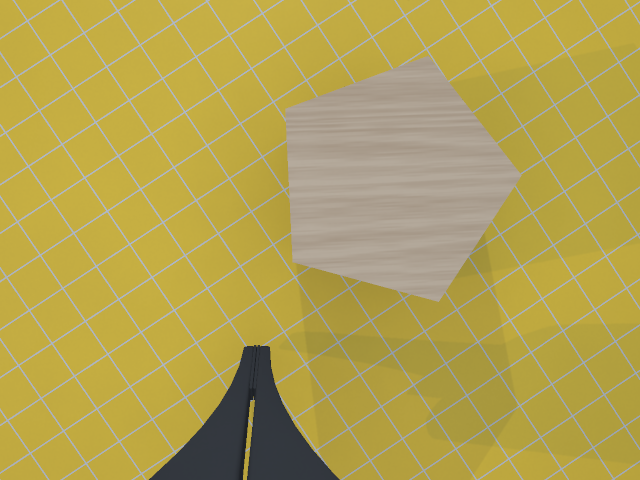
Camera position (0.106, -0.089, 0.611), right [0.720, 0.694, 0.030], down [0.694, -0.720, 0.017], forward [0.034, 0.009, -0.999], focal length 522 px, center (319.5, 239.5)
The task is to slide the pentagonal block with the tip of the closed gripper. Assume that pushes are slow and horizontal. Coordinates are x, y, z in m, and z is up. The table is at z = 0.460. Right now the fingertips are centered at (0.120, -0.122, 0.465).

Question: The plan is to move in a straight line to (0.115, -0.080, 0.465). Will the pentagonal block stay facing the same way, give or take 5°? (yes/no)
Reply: yes
